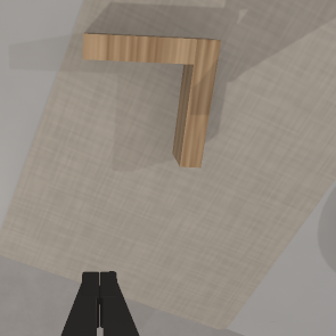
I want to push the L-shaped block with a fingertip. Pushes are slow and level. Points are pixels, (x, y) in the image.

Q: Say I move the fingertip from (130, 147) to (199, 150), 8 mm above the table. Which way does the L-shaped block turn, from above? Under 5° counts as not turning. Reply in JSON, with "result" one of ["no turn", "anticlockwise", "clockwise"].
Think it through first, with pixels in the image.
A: In the image, it goes mostly right.
The center of mass is at (168, 78).
The push's line passes below the center of mass.
Pushing right, below the center of mass, turns it counterclockwise.
Answer: {"result": "anticlockwise"}
